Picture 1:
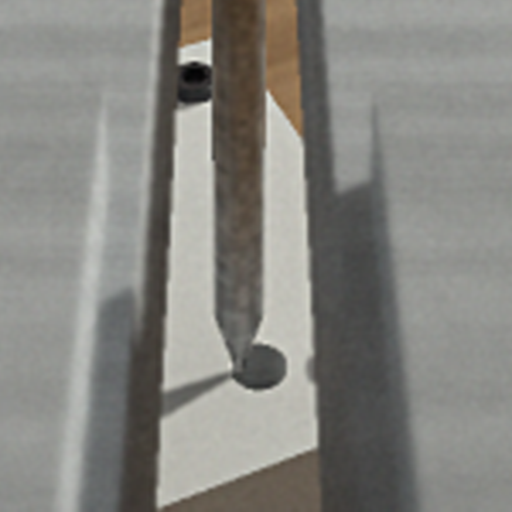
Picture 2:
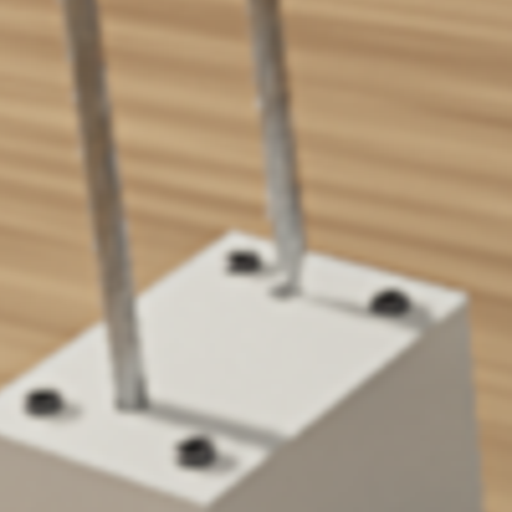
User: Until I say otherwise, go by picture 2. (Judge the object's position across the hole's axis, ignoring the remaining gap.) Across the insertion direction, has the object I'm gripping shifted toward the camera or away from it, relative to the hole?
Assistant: It has shifted toward the camera.
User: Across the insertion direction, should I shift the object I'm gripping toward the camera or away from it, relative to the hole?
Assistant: I should shift it away from the camera.
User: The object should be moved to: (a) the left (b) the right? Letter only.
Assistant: a
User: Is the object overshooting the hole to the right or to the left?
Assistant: right
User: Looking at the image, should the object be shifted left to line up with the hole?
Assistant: Yes
